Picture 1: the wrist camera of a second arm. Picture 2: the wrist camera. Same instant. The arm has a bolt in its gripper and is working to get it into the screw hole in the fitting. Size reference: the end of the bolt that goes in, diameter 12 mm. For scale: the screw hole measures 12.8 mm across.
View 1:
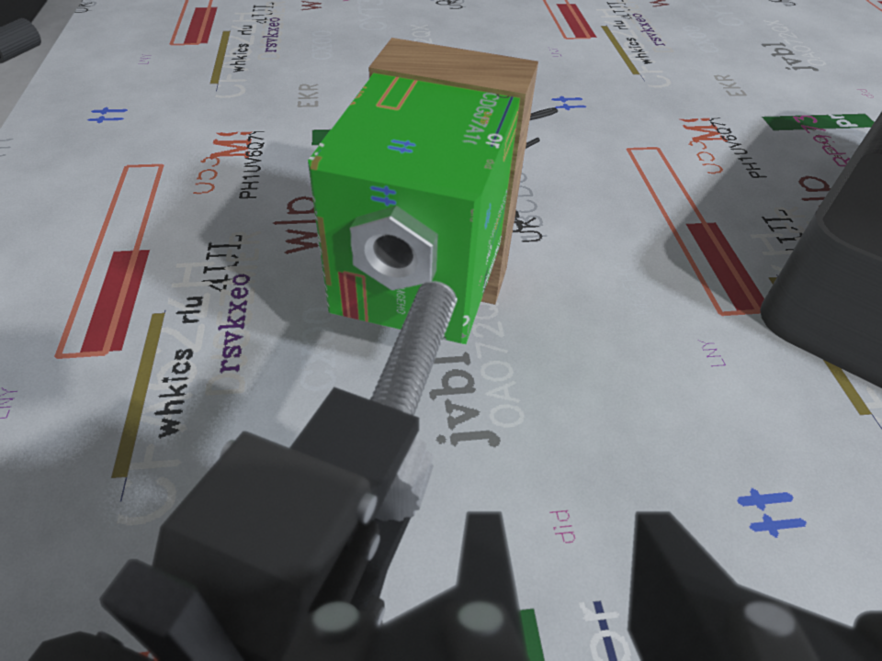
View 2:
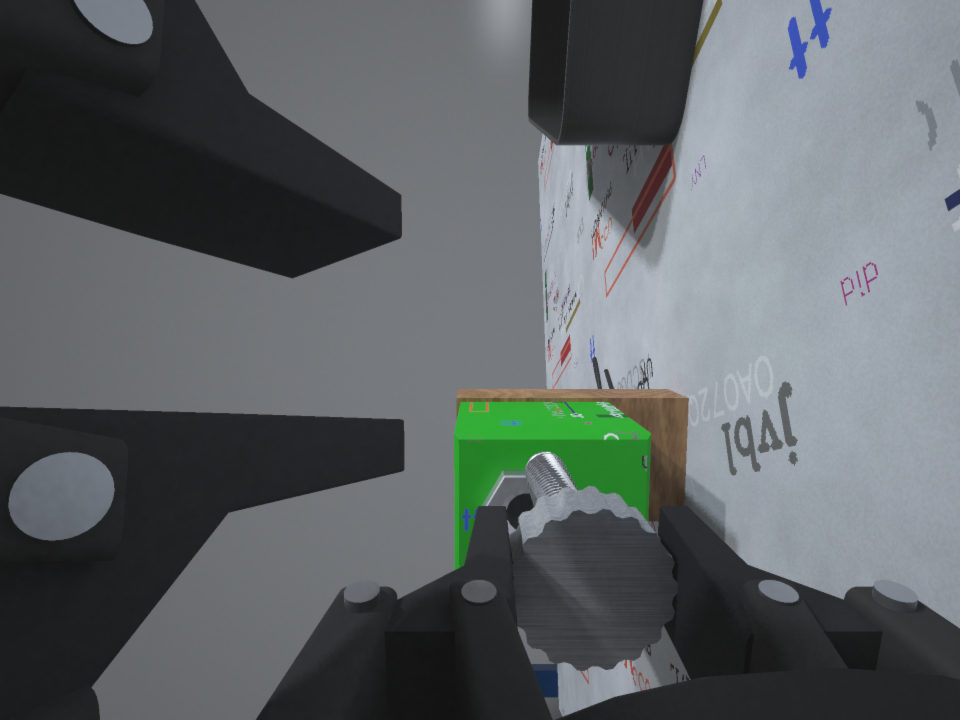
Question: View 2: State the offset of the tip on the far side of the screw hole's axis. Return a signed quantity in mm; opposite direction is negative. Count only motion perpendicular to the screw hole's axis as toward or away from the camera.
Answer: -14.7
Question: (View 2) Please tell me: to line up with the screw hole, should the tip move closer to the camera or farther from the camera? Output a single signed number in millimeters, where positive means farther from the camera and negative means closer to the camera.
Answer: 14.7
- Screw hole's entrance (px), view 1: (391, 256)
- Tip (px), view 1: (437, 295)
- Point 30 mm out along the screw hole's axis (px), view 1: (355, 327)
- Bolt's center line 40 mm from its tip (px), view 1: (394, 402)
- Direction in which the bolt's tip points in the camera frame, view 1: [0.27, -0.71, 0.65]
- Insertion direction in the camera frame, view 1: [0.27, -0.71, 0.65]
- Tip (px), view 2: (544, 470)
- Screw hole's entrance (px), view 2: (527, 515)
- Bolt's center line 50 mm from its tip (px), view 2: (576, 550)
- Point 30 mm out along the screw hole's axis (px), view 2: (538, 562)
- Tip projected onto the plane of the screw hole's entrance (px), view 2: (541, 463)
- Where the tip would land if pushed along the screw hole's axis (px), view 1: (444, 278)
